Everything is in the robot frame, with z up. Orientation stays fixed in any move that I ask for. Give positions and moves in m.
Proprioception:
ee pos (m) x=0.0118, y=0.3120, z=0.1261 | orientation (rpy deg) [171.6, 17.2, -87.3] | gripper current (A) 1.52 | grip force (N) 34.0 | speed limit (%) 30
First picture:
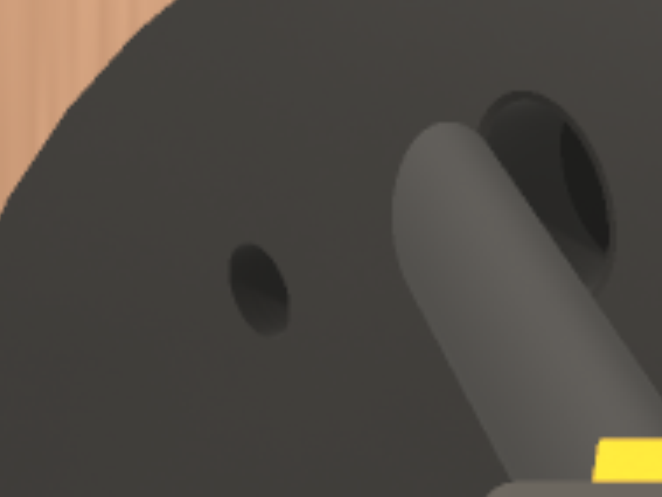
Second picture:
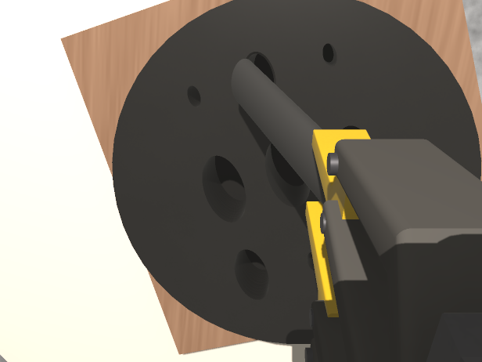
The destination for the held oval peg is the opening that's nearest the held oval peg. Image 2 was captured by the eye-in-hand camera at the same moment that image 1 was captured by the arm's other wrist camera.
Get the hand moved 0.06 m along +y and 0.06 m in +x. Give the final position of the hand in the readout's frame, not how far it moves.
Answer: x=0.0718, y=0.3720, z=0.1261
